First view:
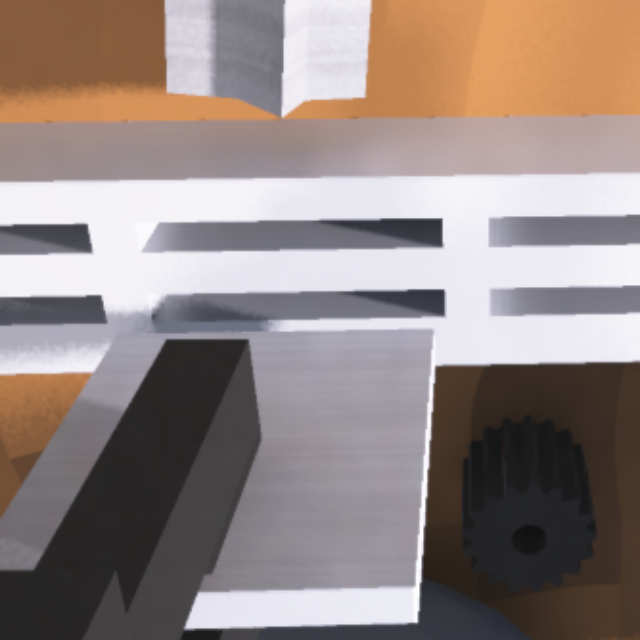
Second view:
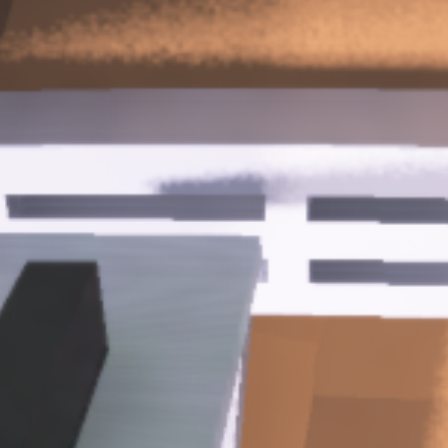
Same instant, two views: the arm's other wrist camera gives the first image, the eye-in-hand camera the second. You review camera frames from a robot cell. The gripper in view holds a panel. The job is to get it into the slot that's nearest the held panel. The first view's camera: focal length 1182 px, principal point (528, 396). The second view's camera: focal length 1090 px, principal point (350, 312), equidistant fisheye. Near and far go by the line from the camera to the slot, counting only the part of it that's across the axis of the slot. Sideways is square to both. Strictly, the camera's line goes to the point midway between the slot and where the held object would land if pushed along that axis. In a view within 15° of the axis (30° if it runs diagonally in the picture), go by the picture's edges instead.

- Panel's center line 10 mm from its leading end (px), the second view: (105, 278)
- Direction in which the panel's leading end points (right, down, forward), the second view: [0.04, -0.53, 0.84]

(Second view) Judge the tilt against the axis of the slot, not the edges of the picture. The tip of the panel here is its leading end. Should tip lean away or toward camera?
away

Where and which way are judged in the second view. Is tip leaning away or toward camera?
toward

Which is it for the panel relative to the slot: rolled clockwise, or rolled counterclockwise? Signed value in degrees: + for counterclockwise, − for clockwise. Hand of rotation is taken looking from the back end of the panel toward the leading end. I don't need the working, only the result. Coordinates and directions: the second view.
0
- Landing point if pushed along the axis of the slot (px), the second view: (138, 209)
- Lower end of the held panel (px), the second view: (120, 245)
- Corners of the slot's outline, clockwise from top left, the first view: (147, 294), (444, 289), (446, 317), (152, 322)
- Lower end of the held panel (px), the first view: (278, 344)
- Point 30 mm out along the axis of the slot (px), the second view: (86, 296)
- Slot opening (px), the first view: (298, 305)
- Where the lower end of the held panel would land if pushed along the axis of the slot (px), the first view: (290, 303)
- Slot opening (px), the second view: (132, 207)
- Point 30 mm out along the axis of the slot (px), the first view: (268, 407)

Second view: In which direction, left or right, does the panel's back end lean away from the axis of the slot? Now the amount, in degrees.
1 degree right
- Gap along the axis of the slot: 13.3 mm
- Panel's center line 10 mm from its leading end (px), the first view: (267, 377)
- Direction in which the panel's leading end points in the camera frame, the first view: [-0.04, -0.47, 0.88]
